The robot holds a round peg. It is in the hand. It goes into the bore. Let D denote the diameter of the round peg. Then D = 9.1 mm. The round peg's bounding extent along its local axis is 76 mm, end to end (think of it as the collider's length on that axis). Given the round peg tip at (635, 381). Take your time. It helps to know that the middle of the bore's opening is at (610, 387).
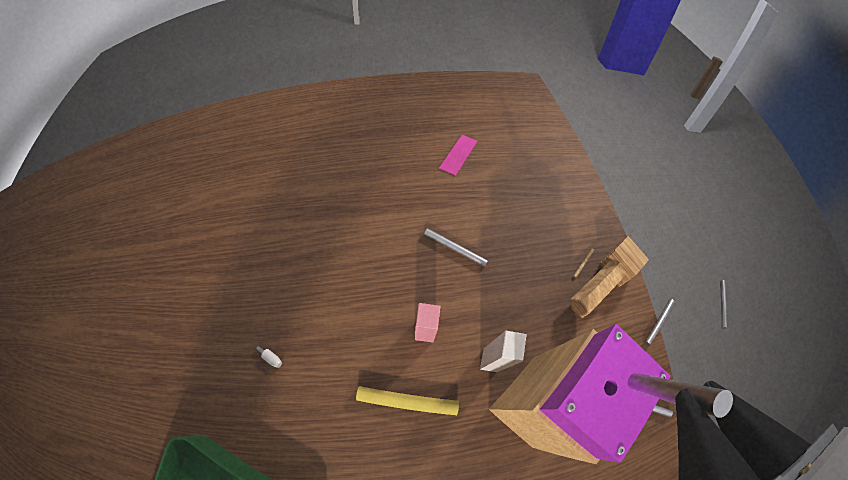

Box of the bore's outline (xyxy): [604, 379, 617, 395]
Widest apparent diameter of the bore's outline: 16 px
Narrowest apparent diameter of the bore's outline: 13 px
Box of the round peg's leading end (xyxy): [627, 372, 642, 389]
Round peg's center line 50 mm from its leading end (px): (684, 394)
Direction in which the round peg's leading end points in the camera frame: [0.21, 0.30, 0.93]
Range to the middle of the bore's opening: 20.6 cm
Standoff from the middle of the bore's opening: 24.4 mm
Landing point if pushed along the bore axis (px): (610, 386)
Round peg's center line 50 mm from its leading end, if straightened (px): (704, 363)
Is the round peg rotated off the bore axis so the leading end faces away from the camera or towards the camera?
Away
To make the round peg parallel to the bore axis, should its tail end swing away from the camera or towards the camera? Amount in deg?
Away, 14 degrees
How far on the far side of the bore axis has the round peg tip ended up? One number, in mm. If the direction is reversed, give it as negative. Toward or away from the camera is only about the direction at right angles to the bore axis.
0.1
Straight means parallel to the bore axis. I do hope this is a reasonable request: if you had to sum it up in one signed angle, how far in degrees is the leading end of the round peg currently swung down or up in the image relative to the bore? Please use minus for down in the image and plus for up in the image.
+12°
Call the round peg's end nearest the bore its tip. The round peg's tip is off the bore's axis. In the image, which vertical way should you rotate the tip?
Down
